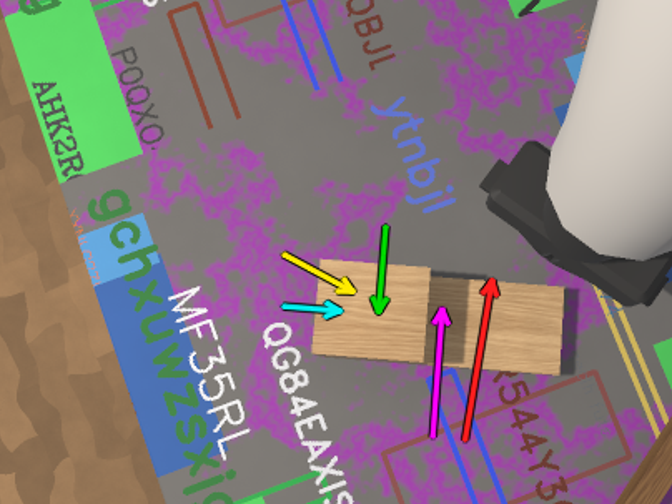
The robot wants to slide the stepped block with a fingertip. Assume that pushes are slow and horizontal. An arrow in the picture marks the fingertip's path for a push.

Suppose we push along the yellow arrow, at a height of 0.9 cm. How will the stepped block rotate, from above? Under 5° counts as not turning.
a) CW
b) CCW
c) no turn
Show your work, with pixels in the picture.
The push goes from [284, 254] to [352, 291].
In the picture, it goes mostly right.
The center of mass is at [409, 318].
The push's line passes through the center of mass.
Pushing right, through the center of mass, slides it with almost no turn.
Answer: c
